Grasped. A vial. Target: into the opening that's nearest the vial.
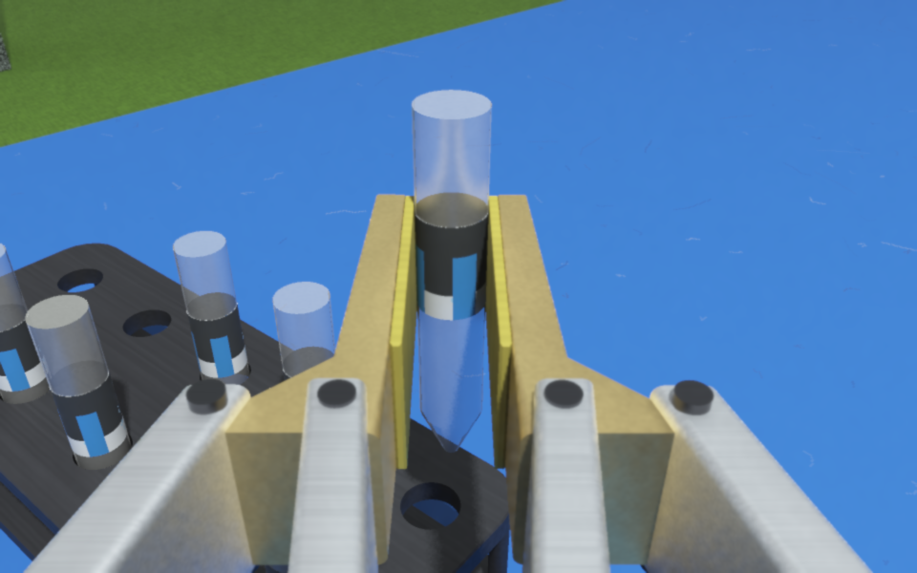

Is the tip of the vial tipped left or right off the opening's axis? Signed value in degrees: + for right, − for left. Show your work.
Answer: Tip at (451, 446)
50 mm back along its center line: (451, 245)
If it were straight, that would be at (451, 245)
The difference has a component of 0.0 px right
At about 5.61 px/mm, that's 0.0 / 5.61 = 0.0 mm
Its upper end leans asin(0.0 / 50) = 0° that way
Final answer: 0

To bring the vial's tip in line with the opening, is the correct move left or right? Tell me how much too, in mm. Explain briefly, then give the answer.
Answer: Tip at (451, 446), opening at (430, 505)
Gap along the axis ≈ 21.6 mm
Pushed straight in, it lands at (450, 515)
Its miss has a component of 20.3 px right
Scale that way ≈ 4.36 px/mm
Offset = 20.3 / 4.36 = 4.7 mm
Final answer: left, 4.7 mm

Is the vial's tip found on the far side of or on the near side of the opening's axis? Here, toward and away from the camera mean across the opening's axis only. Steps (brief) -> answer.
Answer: Tip at (451, 446), opening at (430, 505)
Gap along the axis ≈ 21.6 mm
Pushed straight in, it lands at (450, 515)
Its miss has a component of 10.4 px to the near side
Scale that way ≈ 3.43 px/mm
Offset = 10.4 / 3.43 = 3.0 mm
Final answer: near side

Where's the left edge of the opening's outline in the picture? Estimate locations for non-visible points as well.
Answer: (400, 505)

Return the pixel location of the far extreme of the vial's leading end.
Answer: (450, 441)

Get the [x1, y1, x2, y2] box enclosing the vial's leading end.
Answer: [443, 441, 458, 452]

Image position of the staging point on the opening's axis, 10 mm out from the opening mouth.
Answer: (429, 474)
